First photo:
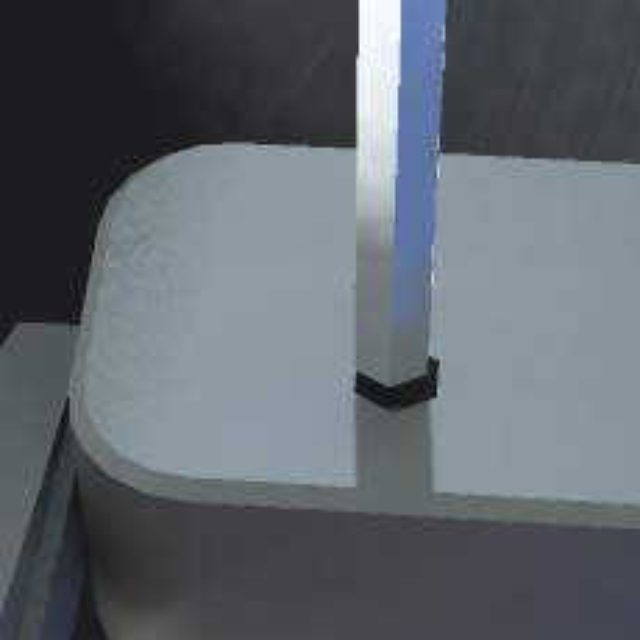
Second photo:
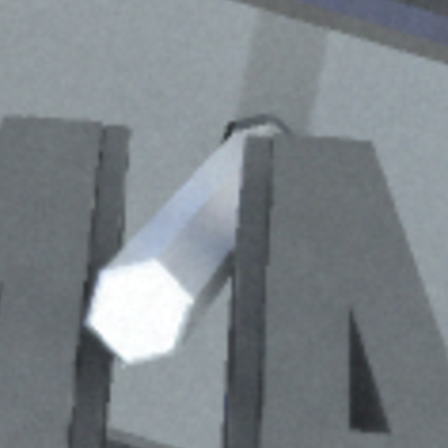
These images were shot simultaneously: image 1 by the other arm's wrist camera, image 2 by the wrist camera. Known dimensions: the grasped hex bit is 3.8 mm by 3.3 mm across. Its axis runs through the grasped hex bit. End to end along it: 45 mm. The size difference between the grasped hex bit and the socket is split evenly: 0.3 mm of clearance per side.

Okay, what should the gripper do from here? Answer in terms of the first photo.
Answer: It's lined up and straight, so guide it straight in.

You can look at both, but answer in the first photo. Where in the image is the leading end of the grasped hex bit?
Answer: (391, 359)

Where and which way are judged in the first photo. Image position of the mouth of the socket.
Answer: (396, 376)

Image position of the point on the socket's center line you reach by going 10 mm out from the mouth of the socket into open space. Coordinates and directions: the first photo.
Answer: (402, 223)

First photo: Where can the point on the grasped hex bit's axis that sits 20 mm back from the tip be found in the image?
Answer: (402, 19)

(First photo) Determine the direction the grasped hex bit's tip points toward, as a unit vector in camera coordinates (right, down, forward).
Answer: [0.01, 0.56, 0.83]

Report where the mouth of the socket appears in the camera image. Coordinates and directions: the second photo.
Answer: (259, 156)

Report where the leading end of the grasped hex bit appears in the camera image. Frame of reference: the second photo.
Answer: (262, 160)

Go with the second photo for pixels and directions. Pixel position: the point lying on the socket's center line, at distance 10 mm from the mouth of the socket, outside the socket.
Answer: (238, 182)

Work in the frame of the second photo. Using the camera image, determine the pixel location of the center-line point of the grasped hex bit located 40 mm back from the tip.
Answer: (156, 292)

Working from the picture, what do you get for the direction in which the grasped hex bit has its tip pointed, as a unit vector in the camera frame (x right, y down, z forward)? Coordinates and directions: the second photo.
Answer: [0.18, -0.25, 0.95]

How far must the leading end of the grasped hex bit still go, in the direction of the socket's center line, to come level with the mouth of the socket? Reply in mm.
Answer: 1.2 mm

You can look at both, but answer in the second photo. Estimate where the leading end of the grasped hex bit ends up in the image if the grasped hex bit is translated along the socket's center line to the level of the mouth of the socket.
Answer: (264, 157)

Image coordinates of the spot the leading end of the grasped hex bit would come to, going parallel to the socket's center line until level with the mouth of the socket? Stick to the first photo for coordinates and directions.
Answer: (391, 376)
